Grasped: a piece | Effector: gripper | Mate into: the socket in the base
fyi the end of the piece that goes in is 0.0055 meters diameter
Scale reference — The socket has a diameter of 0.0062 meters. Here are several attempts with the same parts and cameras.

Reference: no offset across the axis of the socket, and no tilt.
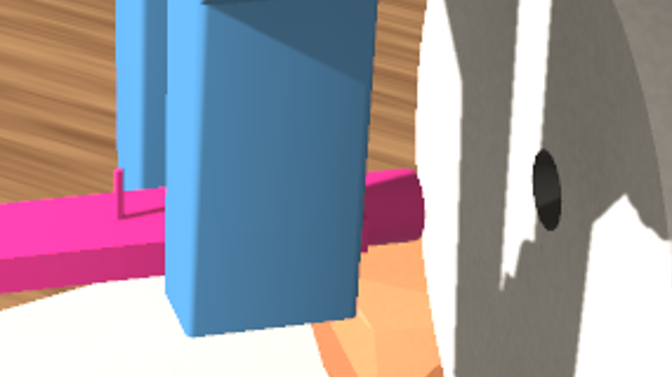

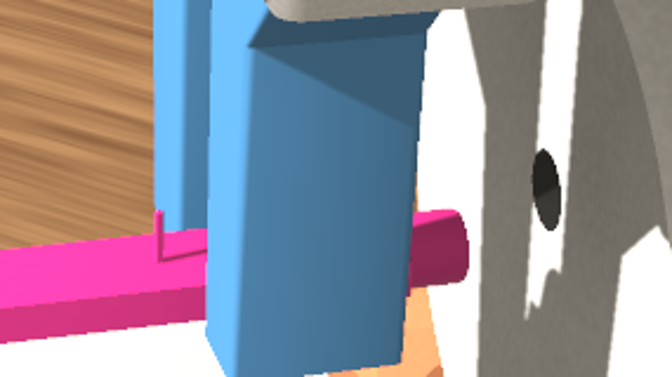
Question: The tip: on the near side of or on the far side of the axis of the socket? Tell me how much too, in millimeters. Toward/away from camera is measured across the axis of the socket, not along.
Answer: Near side, 4.1 mm

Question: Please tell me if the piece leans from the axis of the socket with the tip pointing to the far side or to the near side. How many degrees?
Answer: 0.0°

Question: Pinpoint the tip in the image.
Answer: (457, 245)

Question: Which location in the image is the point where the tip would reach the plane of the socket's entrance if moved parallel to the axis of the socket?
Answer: (570, 232)

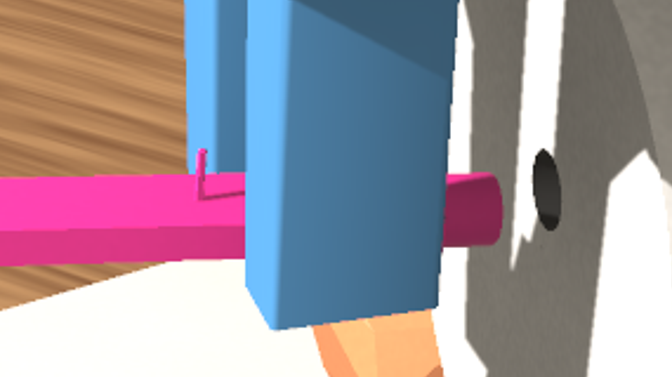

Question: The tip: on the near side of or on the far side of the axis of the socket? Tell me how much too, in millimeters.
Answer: Near side, 1.6 mm

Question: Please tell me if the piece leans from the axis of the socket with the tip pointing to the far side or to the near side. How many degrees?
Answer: Near side, 0.8°

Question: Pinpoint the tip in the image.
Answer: (492, 209)

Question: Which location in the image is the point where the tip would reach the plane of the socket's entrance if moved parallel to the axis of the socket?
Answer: (555, 202)
